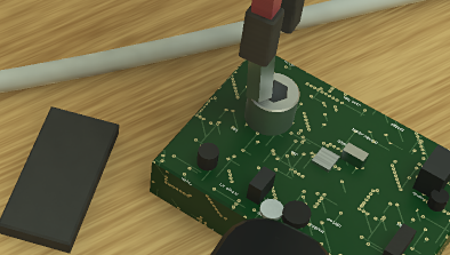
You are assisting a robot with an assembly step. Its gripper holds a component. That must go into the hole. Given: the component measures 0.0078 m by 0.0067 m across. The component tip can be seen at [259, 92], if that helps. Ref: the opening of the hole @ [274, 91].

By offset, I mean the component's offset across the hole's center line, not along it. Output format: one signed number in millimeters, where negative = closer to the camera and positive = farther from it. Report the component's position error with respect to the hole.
-2
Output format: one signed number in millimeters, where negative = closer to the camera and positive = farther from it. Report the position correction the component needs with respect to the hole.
2
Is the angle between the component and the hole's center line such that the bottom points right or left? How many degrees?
right, 5°
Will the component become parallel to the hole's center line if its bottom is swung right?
no
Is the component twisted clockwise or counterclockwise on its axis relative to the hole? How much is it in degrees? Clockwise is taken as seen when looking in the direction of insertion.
0°
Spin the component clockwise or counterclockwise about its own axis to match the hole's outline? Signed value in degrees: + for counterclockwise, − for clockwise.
0
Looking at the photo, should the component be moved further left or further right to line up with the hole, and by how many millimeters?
Further right, 4 mm
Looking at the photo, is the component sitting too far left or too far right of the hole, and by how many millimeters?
Too far left, 4 mm
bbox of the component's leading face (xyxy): [247, 84, 270, 101]
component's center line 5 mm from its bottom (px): [260, 79]
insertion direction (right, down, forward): [-0.04, 0.52, 0.85]
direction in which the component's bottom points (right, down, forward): [0.03, 0.58, 0.81]
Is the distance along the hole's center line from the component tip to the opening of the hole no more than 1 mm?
yes
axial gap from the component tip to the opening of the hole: 0 mm
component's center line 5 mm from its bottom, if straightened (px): [261, 80]
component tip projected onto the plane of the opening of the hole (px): [258, 94]
